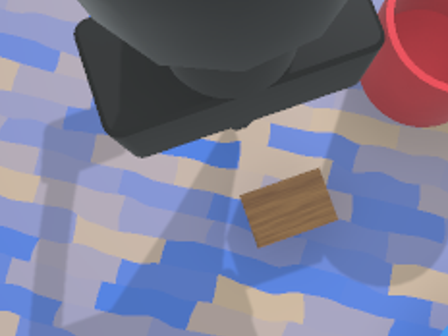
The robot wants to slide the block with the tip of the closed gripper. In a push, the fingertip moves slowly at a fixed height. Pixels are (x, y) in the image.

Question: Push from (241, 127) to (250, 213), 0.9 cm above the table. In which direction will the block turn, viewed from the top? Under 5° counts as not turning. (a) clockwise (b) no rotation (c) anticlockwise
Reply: c
